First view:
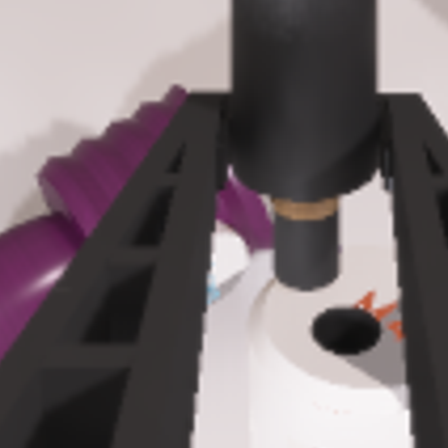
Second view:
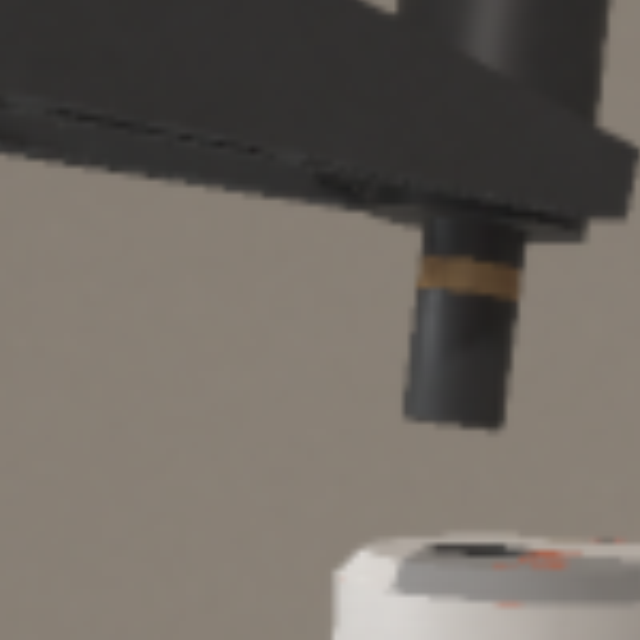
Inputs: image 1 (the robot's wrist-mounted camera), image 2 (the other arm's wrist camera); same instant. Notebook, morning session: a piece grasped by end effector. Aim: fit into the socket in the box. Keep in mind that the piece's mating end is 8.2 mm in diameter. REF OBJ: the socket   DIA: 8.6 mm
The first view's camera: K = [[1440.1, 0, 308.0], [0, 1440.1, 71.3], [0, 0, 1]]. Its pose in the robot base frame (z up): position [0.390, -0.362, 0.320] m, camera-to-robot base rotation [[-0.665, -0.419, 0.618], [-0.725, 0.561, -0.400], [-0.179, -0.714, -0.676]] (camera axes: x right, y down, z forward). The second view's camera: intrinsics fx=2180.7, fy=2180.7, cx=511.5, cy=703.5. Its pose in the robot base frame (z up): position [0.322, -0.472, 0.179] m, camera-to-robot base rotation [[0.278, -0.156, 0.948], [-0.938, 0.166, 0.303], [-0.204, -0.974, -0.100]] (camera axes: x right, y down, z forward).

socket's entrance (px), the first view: (346, 330)
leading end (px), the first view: (306, 272)
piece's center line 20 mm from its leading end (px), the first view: (305, 129)
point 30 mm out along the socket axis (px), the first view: (351, 138)
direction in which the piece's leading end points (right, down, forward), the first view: [0.01, 0.89, 0.45]
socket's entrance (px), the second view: (479, 549)
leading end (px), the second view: (452, 424)
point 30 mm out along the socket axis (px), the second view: (491, 157)
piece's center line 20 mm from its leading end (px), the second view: (483, 171)
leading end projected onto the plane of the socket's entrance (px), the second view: (448, 543)
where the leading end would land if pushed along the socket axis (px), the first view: (306, 329)
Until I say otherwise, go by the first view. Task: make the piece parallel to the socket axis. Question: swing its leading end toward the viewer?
no
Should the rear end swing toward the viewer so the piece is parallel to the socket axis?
yes
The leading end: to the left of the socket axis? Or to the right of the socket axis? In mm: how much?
left, 5.0 mm
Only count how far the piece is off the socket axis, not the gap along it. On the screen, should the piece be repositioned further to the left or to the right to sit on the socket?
It should be repositioned further to the right.
